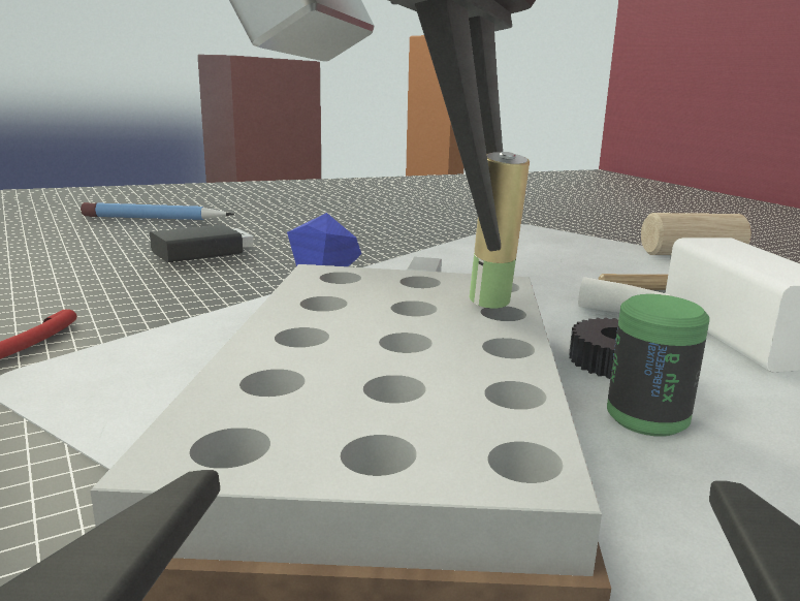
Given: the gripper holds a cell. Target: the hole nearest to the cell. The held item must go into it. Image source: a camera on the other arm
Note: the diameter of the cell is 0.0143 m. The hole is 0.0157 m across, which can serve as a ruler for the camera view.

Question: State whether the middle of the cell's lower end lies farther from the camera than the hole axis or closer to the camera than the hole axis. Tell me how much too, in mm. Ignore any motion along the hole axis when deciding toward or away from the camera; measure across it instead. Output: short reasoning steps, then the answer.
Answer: Bottom at (489,299), hole at (503,313)
Gap along the axis ≈ 2.9 mm
Pushed straight in, it lands at (489,307)
Its miss has a component of 4.8 px farther from the camera
Scale that way ≈ 0.96 px/mm
Offset = 4.8 / 0.96 = 5.0 mm
Answer: 5.0 mm farther

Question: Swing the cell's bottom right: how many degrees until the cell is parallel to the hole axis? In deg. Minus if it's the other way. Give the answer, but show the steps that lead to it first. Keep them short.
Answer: Bottom at (489,299)
50 mm back along its center line: (507,157)
If it were straight, that would be at (500,152)
The difference has a component of 7.8 px right
At about 3.15 px/mm, that's 7.8 / 3.15 = 2.5 mm
Its rear end leans asin(2.5 / 50) = 3° that way, so its bottom points left
Answer: 3

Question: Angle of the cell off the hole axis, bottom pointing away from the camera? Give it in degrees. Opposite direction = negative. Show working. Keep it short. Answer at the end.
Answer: If it were straight, the cell would be seen about 72° from end-on
It's seen about 63° from end-on
Its rear end leans 72 - 63 = 9° closer to the camera, so its bottom points farther from the camera
Answer: 9

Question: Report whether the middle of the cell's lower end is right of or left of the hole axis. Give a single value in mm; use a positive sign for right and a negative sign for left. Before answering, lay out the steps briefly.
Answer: Bottom at (489,299), hole at (503,313)
Gap along the axis ≈ 2.9 mm
Pushed straight in, it lands at (489,307)
Its miss has a component of 14.8 px left
Scale that way ≈ 2.9 px/mm
Offset = 14.8 / 2.9 = 5.1 mm
Answer: -5.1

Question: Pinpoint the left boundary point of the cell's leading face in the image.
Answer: (469,297)

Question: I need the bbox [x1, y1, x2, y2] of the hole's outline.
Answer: [480, 305, 526, 321]

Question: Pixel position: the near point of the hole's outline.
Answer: (503,321)

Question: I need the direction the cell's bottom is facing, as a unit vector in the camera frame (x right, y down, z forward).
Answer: [-0.10, 0.89, 0.45]

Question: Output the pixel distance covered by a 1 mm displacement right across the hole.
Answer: 2.9

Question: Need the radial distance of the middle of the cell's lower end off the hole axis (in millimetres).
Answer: 7.2
